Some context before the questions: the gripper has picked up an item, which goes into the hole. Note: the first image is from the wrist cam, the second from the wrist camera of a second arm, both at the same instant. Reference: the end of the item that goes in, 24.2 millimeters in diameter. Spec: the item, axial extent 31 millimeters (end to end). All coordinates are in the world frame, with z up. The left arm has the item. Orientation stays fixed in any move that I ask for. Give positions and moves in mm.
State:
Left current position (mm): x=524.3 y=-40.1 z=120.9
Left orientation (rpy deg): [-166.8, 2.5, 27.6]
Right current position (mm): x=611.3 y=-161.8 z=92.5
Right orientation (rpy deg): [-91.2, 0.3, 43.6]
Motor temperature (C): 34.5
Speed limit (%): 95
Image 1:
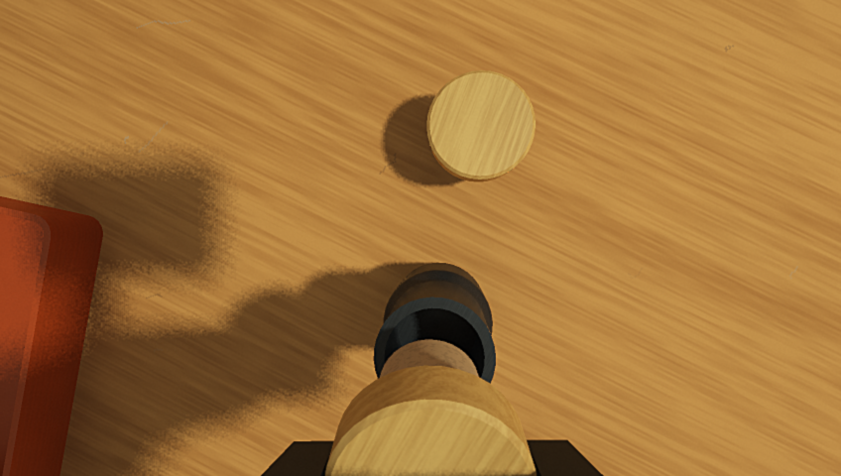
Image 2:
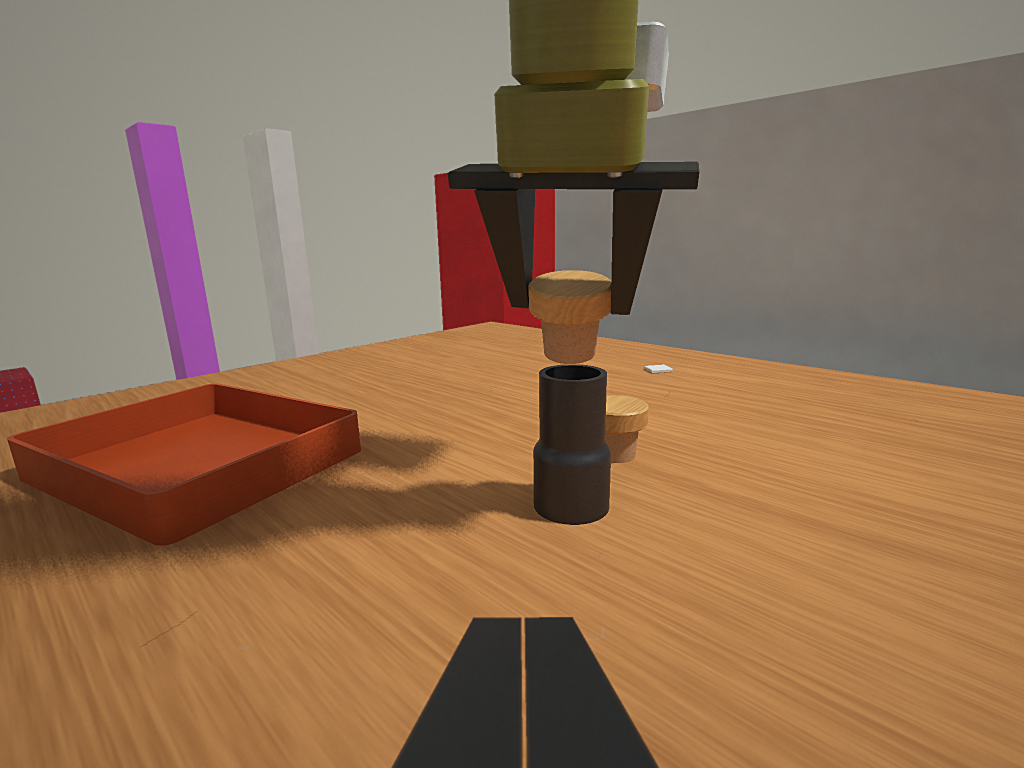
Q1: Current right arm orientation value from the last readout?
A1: [-91.2, 0.3, 43.6]
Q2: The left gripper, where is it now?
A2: x=524.3 y=-40.1 z=120.9
